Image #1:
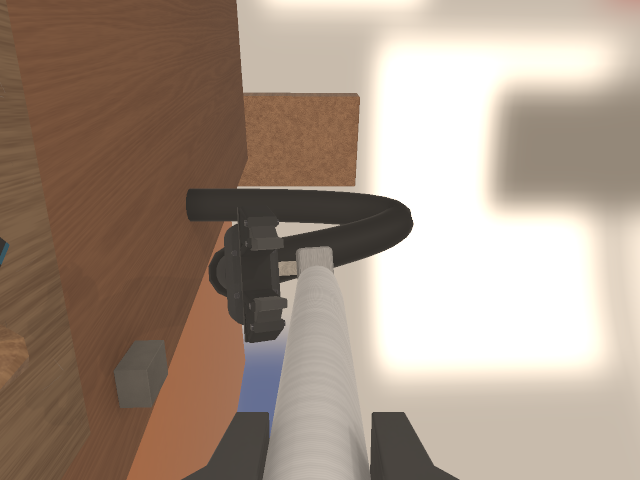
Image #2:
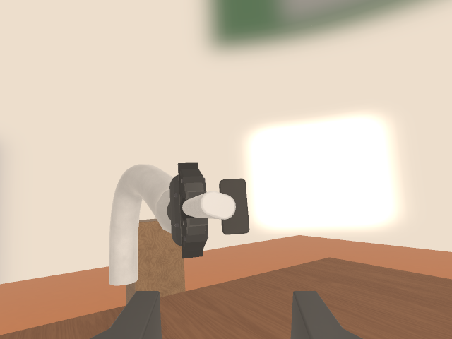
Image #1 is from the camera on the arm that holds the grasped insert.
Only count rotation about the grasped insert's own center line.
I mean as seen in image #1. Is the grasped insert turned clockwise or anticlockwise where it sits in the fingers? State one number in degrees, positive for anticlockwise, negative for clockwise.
20.8
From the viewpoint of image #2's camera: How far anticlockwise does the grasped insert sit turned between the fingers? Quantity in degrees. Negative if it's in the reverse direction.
-20.8
